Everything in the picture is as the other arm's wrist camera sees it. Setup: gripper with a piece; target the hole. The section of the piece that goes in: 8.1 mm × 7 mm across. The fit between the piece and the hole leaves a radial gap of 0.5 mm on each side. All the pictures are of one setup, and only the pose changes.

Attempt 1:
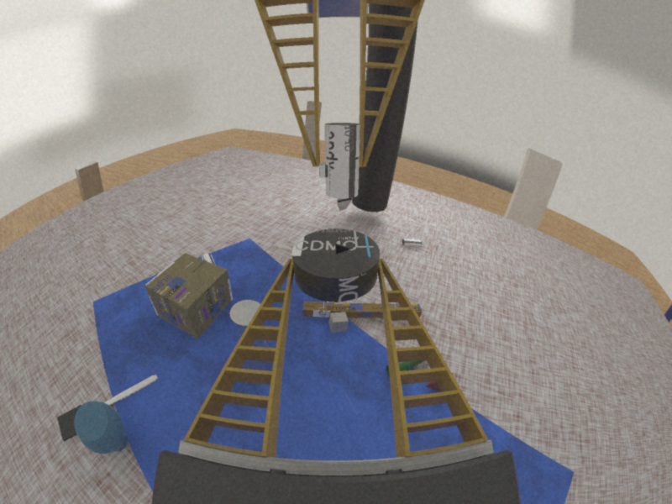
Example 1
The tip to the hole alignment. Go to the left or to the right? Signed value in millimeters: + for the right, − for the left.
0
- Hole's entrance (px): (341,248)

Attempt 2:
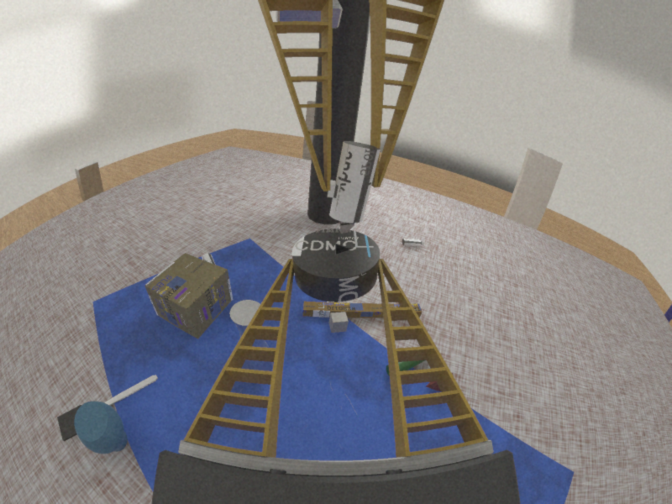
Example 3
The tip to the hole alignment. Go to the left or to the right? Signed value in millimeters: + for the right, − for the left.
-1
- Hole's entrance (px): (341,248)

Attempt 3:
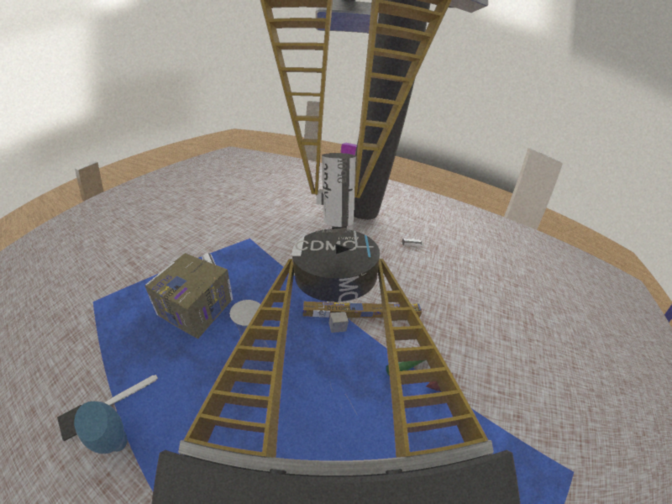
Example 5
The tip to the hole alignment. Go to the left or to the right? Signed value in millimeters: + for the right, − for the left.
2
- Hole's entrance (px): (341,248)
